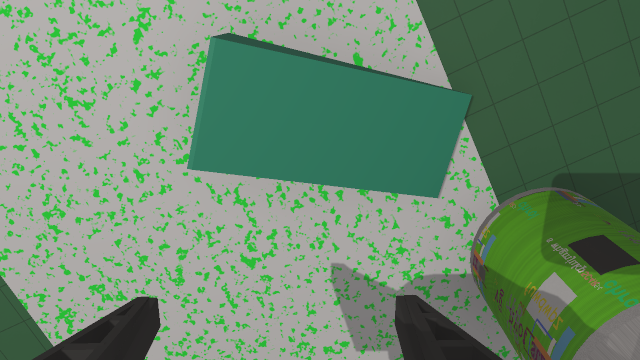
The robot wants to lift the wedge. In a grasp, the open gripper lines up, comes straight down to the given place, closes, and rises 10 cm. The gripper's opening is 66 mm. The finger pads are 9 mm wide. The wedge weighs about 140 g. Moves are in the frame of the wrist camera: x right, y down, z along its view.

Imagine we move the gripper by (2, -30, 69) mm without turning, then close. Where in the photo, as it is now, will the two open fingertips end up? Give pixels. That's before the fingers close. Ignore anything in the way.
(215, 196) and (375, 195)

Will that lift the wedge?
No.

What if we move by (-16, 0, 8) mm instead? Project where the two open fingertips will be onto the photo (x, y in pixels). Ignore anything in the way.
(114, 304) and (338, 303)

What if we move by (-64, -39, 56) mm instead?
(38, 173) and (210, 173)
